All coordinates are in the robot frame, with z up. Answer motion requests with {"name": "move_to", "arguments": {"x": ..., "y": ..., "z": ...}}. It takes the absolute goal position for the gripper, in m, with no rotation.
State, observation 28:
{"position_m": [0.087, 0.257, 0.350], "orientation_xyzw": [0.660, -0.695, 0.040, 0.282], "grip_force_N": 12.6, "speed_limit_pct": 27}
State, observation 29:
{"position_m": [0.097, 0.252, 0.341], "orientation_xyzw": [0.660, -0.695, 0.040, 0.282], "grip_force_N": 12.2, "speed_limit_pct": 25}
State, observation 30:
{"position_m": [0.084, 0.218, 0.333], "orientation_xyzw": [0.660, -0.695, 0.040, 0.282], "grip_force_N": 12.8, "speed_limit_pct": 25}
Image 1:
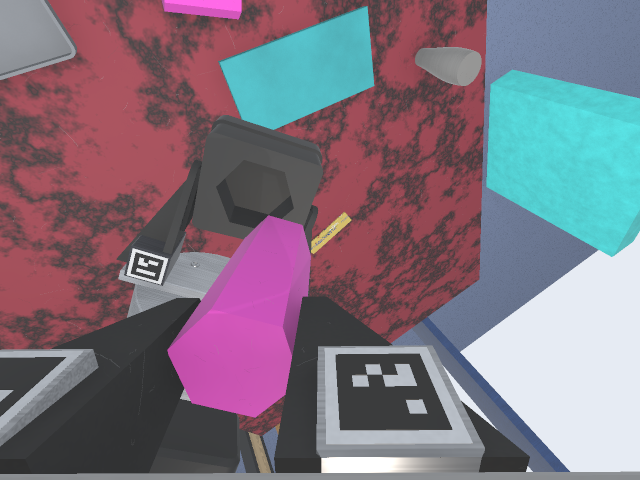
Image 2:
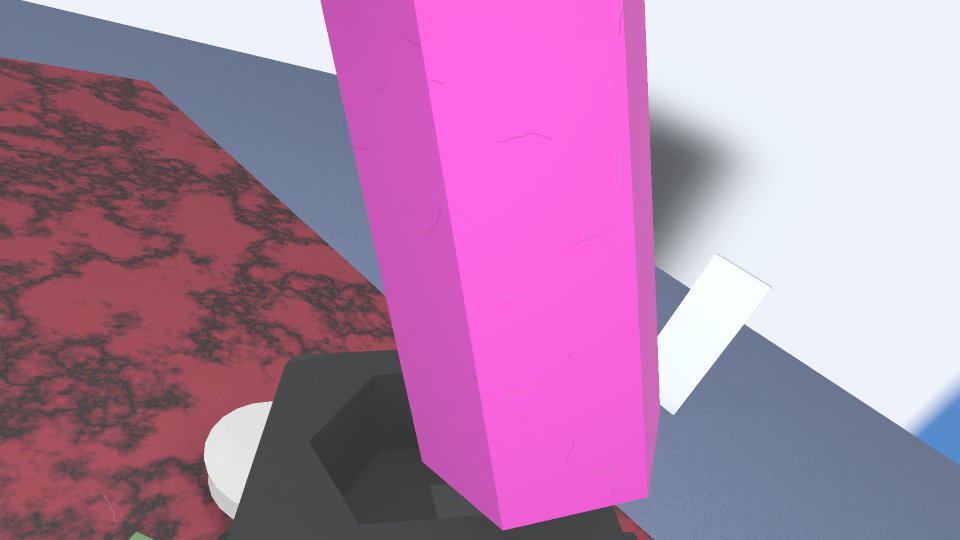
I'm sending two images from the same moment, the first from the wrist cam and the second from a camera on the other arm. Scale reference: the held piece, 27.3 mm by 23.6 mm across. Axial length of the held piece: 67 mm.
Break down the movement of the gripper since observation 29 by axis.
[-0.013, -0.034, -0.008]
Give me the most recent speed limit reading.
25%
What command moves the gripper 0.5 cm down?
{"name": "move_to", "arguments": {"x": 0.084, "y": 0.218, "z": 0.328}}
